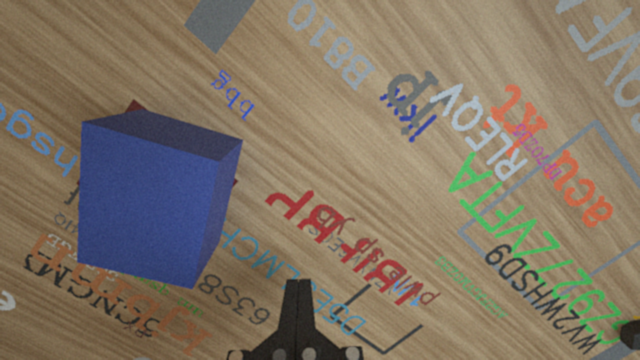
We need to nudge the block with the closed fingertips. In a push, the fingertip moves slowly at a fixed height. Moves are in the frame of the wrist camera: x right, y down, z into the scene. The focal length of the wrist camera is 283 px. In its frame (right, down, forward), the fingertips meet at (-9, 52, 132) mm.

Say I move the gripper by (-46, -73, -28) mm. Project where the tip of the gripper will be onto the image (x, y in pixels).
(169, 122)

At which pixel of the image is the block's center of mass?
(166, 196)

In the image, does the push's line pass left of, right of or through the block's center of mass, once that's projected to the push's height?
Right of it

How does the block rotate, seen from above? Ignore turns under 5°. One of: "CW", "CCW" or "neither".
CCW

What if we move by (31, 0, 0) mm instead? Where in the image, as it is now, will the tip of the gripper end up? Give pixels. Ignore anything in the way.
(366, 292)

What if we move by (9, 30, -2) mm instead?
(320, 358)

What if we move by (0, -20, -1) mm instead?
(299, 249)

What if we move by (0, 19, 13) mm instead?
(301, 319)
